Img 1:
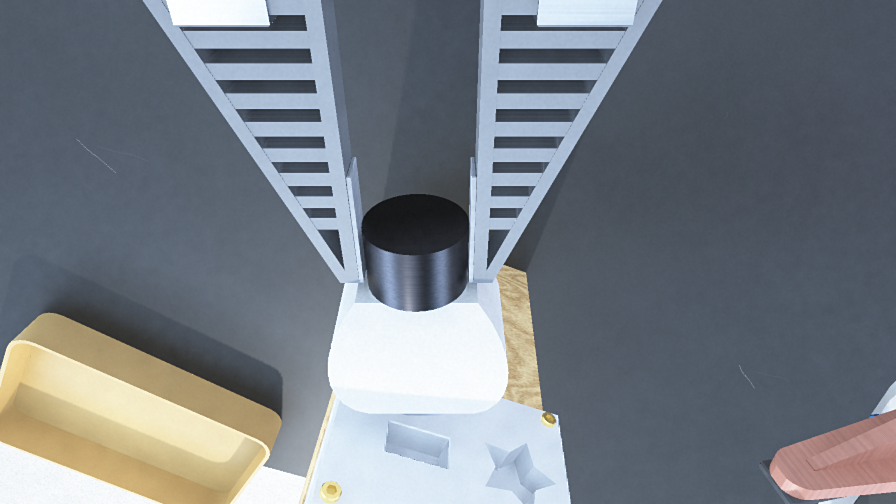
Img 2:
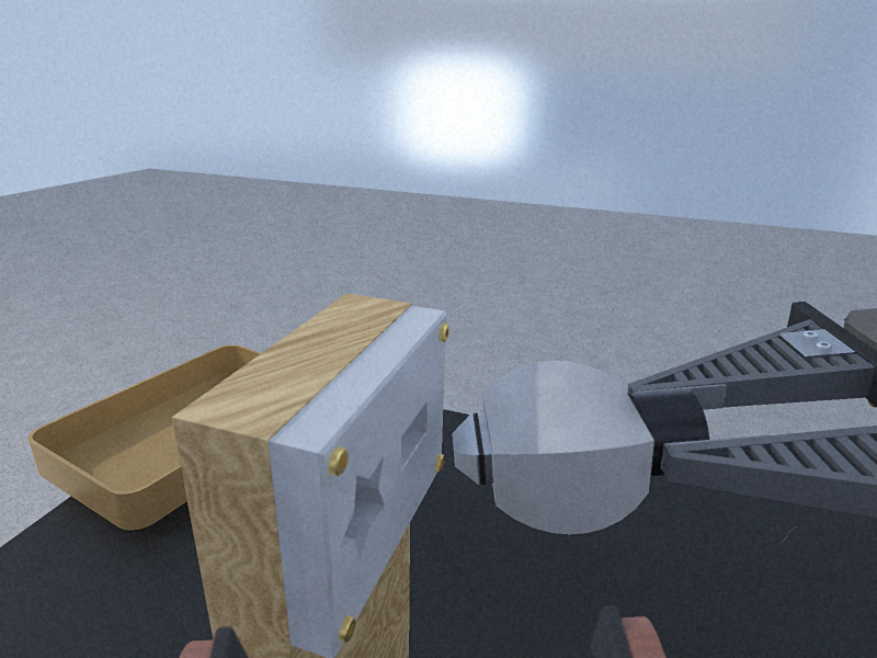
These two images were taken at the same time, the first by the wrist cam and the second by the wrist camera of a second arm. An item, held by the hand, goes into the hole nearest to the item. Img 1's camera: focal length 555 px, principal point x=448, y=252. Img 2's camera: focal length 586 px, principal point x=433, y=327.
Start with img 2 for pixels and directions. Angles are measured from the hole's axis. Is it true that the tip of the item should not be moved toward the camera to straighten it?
Yes

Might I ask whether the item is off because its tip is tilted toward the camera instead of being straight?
Yes

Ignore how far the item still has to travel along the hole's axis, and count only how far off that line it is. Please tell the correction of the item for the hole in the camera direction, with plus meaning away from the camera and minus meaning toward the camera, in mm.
-4.7 mm

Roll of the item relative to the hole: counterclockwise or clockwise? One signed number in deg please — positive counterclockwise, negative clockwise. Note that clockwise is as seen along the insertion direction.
4
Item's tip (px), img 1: x=423, y=408
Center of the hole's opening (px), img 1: x=418, y=444
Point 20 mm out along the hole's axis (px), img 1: x=439, y=405
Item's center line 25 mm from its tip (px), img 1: x=421, y=357
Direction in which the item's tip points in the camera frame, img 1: [0.00, 0.78, 0.62]
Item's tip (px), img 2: x=453, y=449
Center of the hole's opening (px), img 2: x=414, y=435
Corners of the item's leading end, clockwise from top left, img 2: x=452, y=433, x=453, y=446, x=455, y=466, x=453, y=453
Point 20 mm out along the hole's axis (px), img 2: x=476, y=448
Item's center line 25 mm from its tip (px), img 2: x=532, y=443
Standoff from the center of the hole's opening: 12.1 mm
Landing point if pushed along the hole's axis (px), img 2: x=417, y=441
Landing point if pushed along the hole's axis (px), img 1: x=412, y=431

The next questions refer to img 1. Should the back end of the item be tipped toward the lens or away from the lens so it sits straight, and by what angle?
Away from the lens, 12°

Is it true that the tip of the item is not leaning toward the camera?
Yes
